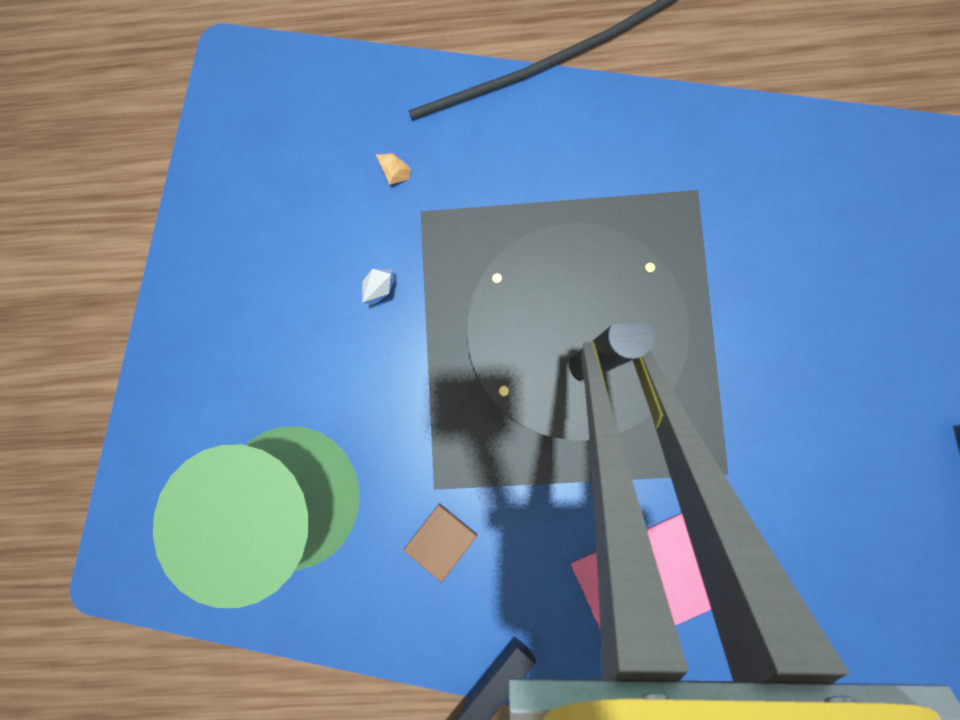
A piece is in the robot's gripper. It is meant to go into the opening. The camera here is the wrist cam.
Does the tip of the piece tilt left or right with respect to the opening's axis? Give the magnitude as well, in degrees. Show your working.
Tip at x=584, y=365
50 mm back along its center line: x=609, y=349
If it were straight, that would be at x=606, y=356
The difference has a component of 2.8 px right
At about 2.44 px/mm, that's 2.8 / 2.44 = 1.1 mm
Its back end leans asin(1.1 / 50) = 1° that way, so its tip points left
=> 1° left
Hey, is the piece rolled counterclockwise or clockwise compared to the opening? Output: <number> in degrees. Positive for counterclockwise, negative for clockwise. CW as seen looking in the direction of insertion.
-3
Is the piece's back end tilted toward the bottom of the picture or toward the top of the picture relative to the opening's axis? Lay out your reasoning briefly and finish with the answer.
Tip at x=584, y=365
50 mm back along its center line: x=609, y=349
If it were straight, that would be at x=606, y=356
The difference has a component of 6.2 px toward the top of the picture
At about 2.4 px/mm, that's 6.2 / 2.4 = 2.6 mm
Its back end leans asin(2.6 / 50) = 3° that way, so its tip points toward the bottom of the picture
=> up
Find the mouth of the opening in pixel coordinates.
x=586, y=365
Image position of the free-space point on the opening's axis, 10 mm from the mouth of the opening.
x=590, y=364
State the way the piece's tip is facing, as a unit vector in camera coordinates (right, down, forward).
[0.02, 0.14, 0.99]
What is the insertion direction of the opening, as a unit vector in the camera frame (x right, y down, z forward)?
[0.05, 0.09, 1.00]
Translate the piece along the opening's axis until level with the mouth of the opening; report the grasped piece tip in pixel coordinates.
x=584, y=365
